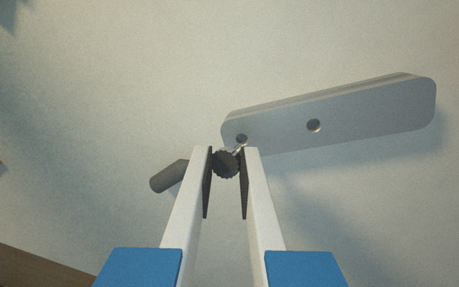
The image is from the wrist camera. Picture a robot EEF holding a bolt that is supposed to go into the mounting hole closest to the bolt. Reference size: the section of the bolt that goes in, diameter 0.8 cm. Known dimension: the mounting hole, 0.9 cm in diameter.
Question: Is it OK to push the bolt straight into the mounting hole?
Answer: No. Swing the bolt's back end 15° right and 4° away from the camera, pivoting on its tip. Shift the bolt 1.0 mm left and 3.5 mm toward the camera. Then slide it straight in.

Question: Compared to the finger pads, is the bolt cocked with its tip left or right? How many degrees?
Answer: 23° right
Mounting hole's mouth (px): (241, 139)
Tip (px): (241, 148)
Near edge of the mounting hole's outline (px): (243, 134)
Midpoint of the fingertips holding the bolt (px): (226, 161)
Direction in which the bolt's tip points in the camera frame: [0.38, -0.29, 0.88]
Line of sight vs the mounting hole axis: 24°
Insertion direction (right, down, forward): [0.15, -0.42, 0.90]
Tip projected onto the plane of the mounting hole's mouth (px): (242, 143)
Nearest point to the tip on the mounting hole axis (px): (240, 143)
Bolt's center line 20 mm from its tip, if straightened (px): (237, 162)
